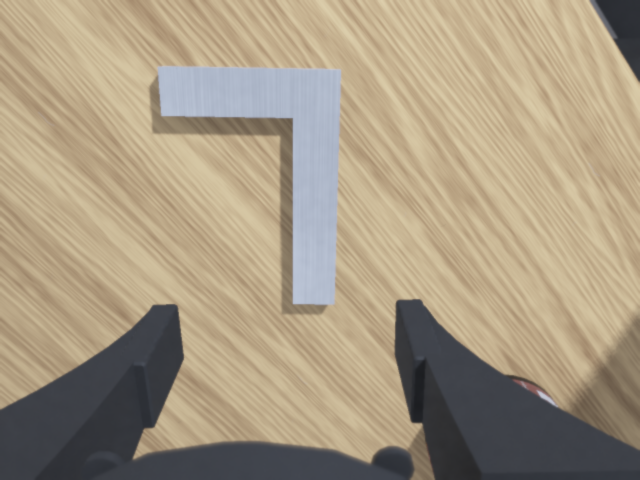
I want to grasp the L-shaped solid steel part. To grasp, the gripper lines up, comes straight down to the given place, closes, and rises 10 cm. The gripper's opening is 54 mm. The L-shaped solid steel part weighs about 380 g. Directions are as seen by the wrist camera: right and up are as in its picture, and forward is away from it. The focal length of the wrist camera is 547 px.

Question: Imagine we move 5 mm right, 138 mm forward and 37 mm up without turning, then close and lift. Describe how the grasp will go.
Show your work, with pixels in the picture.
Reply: Open fingertips: (259, 212) and (366, 210)
Their height above the table: 18 mm
Way in: clear.
Between the pads: nothing. They close 7 mm short of it.
Answer: The fingers miss it, and close on air.

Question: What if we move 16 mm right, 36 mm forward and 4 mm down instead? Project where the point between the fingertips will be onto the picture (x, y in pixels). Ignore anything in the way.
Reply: (345, 322)

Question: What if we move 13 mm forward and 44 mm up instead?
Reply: (290, 165)

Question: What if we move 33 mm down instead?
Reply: (288, 459)
